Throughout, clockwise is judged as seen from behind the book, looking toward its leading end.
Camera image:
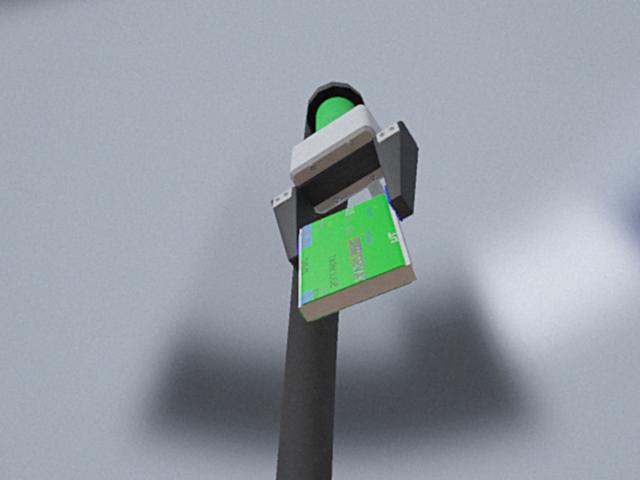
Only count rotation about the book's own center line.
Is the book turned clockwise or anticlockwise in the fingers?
anticlockwise

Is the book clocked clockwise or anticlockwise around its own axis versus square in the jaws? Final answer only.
anticlockwise

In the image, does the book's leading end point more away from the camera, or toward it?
toward
